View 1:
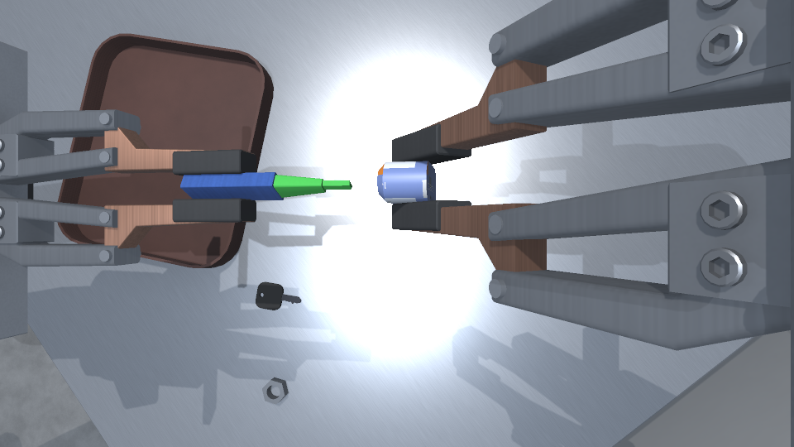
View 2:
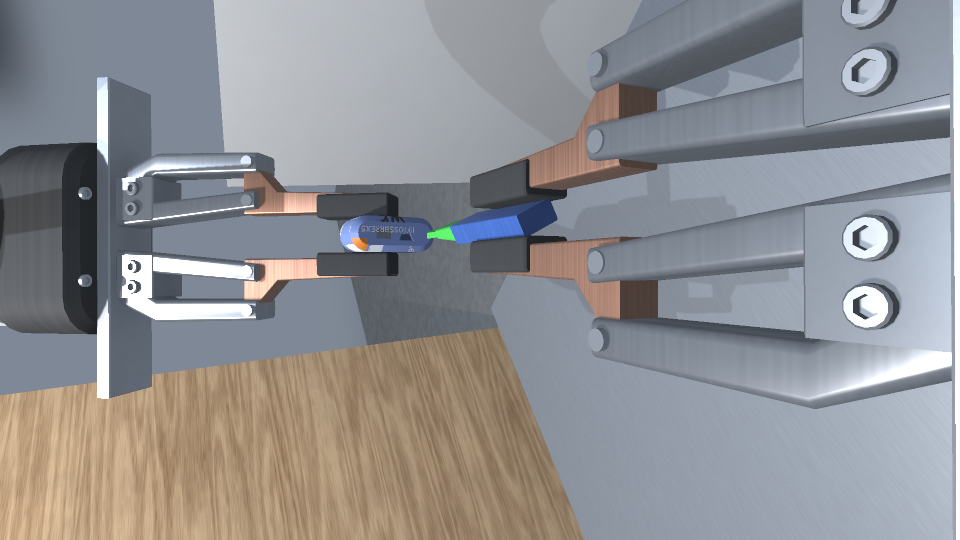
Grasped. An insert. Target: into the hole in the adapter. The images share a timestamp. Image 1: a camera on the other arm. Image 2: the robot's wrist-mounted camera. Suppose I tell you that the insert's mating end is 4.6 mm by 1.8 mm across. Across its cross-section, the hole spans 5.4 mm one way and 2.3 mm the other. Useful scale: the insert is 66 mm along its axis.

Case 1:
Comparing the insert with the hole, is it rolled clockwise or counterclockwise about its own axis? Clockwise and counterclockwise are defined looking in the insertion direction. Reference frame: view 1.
counterclockwise
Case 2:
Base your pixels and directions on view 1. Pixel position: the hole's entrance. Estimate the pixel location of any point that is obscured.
(388,182)
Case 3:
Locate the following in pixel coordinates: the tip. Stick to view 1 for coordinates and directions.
(350,185)
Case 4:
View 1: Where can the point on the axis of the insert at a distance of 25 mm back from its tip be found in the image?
(287,186)
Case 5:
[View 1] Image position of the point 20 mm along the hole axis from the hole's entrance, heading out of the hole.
(334,183)
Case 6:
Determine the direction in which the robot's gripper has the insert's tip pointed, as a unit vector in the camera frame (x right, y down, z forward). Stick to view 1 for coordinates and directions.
[0.98, 0.00, -0.18]
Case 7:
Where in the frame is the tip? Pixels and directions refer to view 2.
(430,233)
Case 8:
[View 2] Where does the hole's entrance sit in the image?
(406,237)
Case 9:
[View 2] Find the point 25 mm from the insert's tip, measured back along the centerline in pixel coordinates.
(463,228)
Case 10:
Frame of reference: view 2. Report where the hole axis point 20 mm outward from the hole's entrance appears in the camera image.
(427,233)
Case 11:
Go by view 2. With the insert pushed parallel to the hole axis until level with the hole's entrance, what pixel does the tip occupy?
(414,236)
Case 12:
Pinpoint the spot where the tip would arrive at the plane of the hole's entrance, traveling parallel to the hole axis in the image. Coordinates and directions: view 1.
(390,184)
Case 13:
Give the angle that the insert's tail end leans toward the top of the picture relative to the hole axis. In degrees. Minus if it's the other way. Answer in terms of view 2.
0
